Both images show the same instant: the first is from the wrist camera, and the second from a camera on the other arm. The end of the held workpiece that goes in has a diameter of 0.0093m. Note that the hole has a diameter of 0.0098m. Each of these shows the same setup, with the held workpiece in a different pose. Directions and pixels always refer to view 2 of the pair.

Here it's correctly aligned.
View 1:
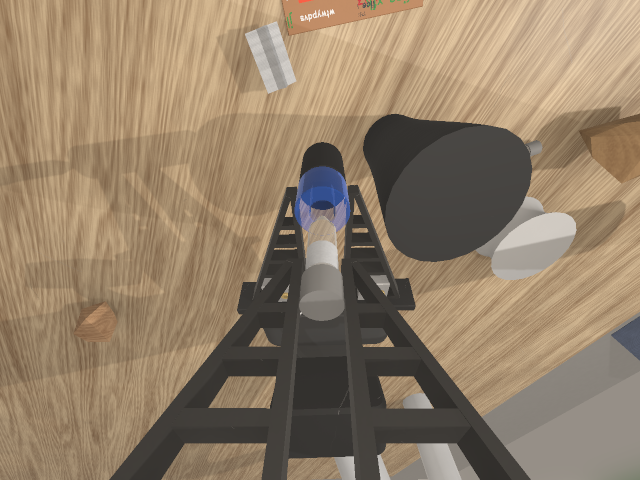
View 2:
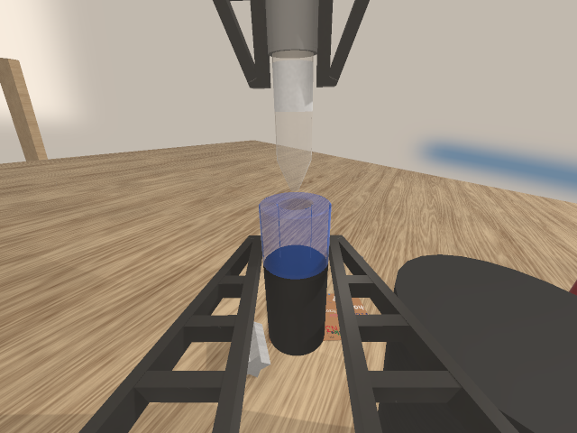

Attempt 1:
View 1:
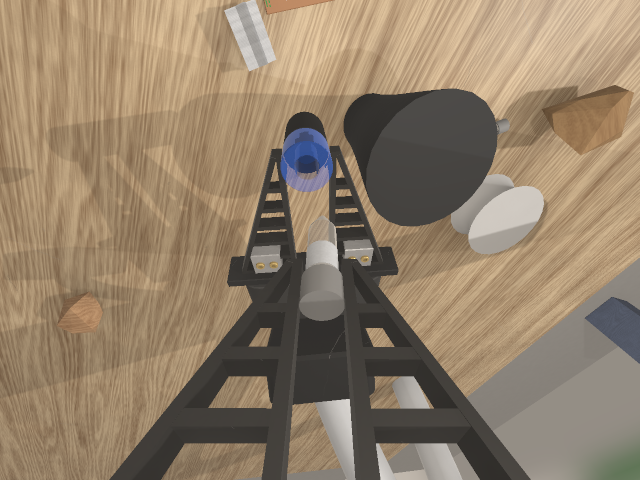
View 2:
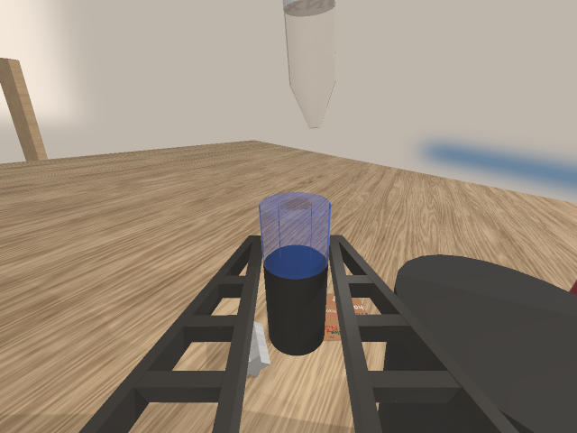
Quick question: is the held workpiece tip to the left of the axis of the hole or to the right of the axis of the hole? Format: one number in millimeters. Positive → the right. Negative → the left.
5
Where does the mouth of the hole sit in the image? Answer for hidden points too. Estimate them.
(294, 202)

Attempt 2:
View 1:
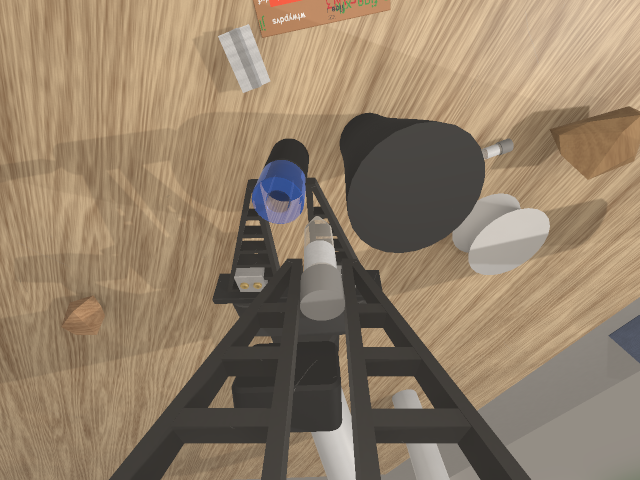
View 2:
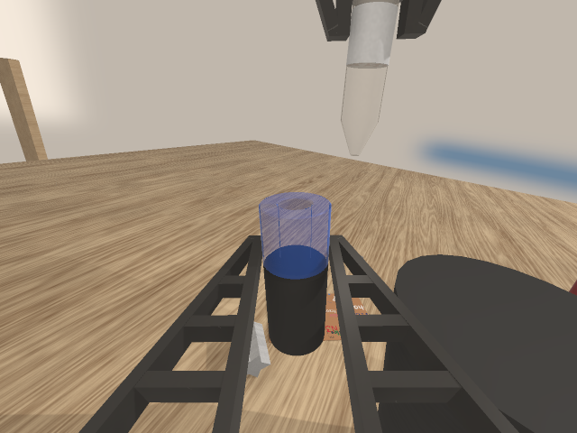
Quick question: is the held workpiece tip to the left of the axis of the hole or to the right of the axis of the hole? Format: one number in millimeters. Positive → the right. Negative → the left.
16
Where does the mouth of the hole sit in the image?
(294, 202)
